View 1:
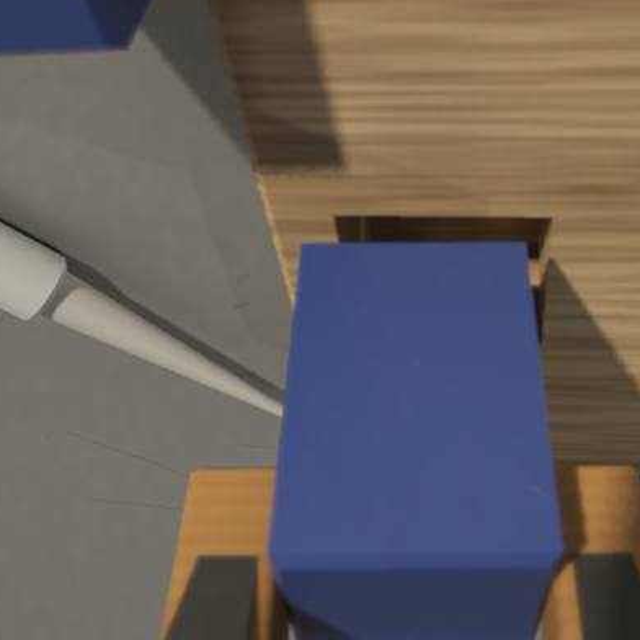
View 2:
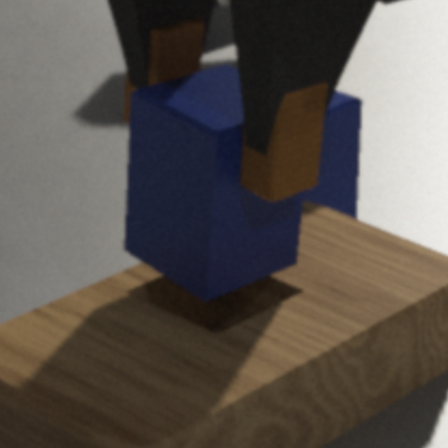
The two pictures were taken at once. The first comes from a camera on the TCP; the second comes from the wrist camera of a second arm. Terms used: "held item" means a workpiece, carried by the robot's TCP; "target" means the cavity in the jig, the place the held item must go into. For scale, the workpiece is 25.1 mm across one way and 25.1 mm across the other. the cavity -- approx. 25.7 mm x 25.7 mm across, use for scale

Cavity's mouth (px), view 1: [445, 284]
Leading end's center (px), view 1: [414, 304]
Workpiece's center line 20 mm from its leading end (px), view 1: [414, 452]
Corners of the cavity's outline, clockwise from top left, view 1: [333, 215], [552, 216], [542, 343], [358, 339]
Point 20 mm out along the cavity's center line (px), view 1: [437, 422]
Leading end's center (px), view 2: [210, 261]
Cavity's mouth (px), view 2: [215, 291]
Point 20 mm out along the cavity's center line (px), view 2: [216, 202]
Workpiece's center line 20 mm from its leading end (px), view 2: [216, 173]
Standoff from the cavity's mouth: 0.5 cm
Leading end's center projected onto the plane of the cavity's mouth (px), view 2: [210, 282]
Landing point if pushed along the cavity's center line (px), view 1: [416, 274]
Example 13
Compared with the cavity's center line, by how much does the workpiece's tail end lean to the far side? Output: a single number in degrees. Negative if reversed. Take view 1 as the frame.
-1
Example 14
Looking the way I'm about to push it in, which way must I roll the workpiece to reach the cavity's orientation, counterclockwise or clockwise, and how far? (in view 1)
Counterclockwise, 4°.
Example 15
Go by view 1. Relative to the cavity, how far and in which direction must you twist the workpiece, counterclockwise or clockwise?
Twist it 4° counterclockwise.
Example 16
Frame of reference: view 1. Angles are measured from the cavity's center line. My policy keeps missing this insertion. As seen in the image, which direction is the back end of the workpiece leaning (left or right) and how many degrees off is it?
Right, 4 degrees
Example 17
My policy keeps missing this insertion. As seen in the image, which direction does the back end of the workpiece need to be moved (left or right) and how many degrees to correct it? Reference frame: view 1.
Left, 4 degrees
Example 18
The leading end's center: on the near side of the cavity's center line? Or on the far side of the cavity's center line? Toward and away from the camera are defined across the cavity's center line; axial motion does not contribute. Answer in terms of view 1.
Near side
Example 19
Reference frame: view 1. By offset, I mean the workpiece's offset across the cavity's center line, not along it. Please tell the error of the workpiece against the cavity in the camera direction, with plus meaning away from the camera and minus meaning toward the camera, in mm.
-2 mm
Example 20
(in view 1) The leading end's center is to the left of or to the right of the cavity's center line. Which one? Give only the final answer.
Left
